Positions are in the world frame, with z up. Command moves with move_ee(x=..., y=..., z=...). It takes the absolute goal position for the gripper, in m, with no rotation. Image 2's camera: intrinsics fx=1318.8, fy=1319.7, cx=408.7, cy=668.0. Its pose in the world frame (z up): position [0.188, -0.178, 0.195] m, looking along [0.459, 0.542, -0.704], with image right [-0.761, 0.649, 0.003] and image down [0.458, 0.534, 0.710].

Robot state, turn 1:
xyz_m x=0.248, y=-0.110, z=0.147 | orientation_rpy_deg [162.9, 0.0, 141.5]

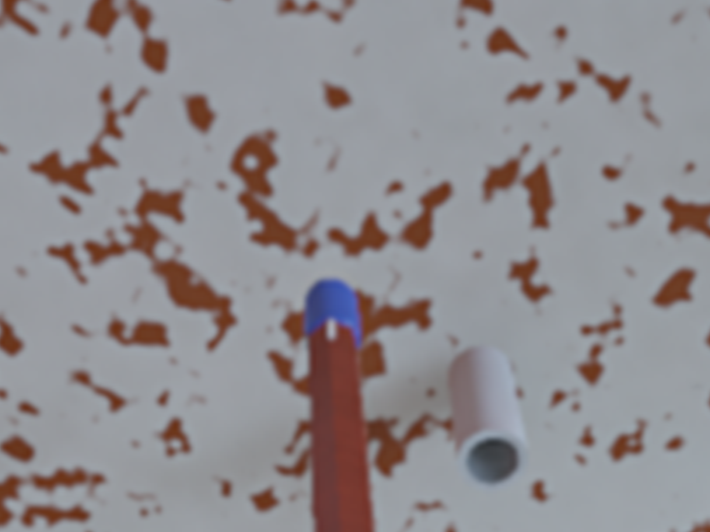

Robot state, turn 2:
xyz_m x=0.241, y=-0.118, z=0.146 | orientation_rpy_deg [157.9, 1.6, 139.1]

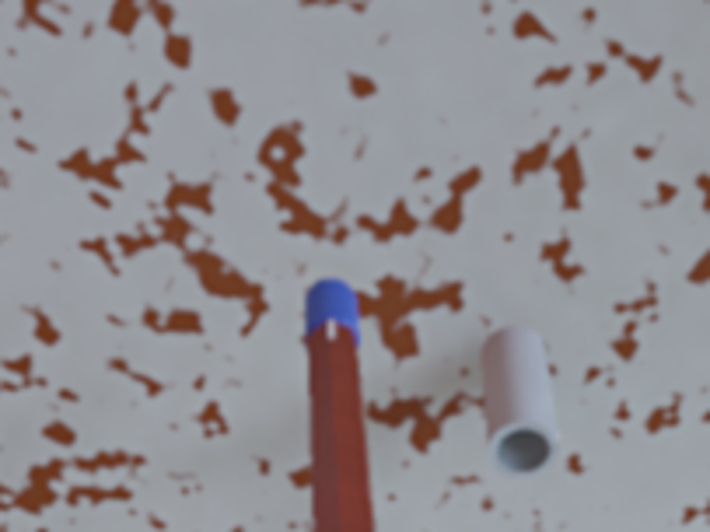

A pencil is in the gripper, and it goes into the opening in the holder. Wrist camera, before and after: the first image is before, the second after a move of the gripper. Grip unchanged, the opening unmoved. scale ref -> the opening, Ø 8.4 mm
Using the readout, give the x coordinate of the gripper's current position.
0.241
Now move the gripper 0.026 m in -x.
move_ee(x=0.215, y=-0.118, z=0.146)
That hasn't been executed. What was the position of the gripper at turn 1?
x=0.248, y=-0.110, z=0.147
